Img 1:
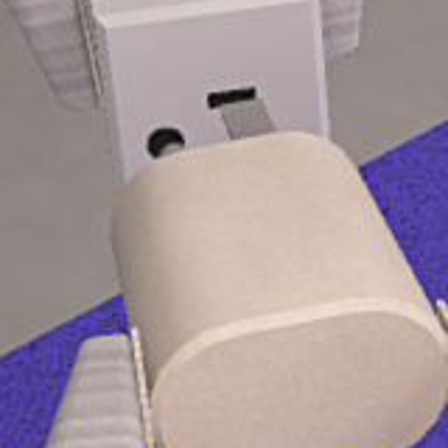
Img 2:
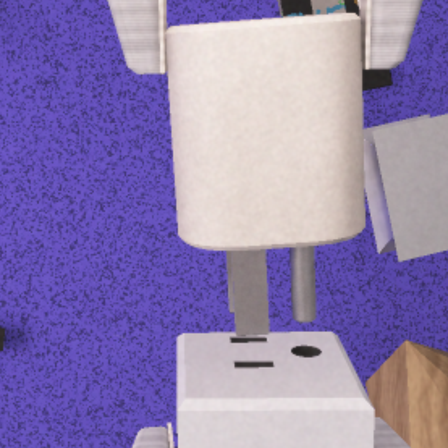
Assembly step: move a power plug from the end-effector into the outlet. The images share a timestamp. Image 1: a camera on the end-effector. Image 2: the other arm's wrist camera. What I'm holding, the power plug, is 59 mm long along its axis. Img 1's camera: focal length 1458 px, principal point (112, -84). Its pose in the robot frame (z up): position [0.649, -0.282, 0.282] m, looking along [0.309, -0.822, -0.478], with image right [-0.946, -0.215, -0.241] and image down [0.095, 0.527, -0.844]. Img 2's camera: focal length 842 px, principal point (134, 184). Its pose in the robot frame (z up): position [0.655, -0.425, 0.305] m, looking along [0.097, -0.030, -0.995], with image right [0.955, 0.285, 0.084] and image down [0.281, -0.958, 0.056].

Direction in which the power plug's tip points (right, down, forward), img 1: [-0.12, -0.34, 0.93]
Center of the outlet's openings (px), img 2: (276, 351)
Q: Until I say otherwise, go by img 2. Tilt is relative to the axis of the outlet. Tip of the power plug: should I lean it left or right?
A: Left.
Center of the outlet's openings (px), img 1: (202, 138)
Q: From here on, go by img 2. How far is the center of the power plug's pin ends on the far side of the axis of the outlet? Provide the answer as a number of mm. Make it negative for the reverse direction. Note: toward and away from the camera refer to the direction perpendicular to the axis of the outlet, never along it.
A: -2
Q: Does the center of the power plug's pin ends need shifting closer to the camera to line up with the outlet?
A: No
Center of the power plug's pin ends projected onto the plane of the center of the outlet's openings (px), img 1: (206, 125)
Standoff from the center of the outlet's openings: 7 mm
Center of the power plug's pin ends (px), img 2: (274, 321)
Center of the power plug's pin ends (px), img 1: (212, 148)
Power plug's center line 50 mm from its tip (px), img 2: (263, 66)
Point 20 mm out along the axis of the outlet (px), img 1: (221, 207)
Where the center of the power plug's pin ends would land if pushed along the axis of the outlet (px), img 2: (274, 356)
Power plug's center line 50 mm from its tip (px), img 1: (288, 354)
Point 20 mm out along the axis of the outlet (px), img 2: (277, 256)
